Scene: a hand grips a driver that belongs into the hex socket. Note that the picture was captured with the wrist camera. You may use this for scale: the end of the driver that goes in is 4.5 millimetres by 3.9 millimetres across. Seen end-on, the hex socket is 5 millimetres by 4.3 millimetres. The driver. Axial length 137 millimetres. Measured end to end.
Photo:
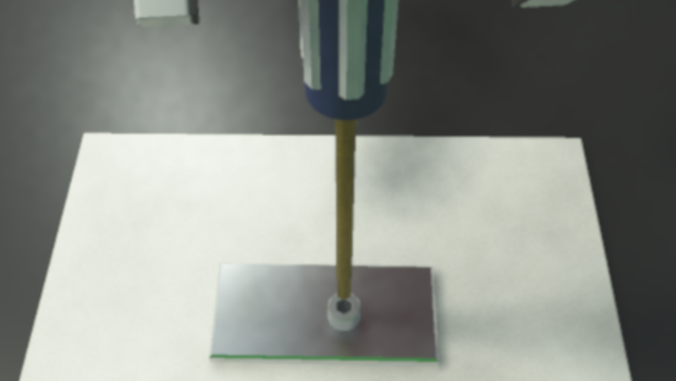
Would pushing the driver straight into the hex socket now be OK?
Yes. It's lined up and straight, so guide it straight in.

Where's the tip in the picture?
[343, 293]

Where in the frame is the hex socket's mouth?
[344, 305]

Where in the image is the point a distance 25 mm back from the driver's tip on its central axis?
[344, 247]

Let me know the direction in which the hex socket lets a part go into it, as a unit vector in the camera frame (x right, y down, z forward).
[0.02, 0.59, 0.81]

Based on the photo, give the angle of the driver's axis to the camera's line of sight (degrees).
28.7 deg

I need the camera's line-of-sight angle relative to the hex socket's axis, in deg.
27.9 deg

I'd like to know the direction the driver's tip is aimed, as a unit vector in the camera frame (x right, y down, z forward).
[0.02, 0.59, 0.81]

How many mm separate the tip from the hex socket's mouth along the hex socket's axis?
7.3 mm

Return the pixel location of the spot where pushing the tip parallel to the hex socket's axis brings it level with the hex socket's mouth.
[343, 305]

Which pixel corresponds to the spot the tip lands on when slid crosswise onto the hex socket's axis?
[344, 293]
